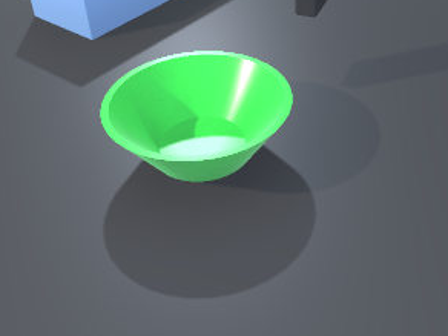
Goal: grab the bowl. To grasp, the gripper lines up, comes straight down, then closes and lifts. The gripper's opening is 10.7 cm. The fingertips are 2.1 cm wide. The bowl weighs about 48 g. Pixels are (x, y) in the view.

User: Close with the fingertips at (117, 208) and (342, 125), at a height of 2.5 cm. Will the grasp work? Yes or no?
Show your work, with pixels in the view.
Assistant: Way in: clear.
The fingers overlap it by 0.5 cm from their tips.
They only catch its edge, so the first finger pushes it aside.
Answer: No
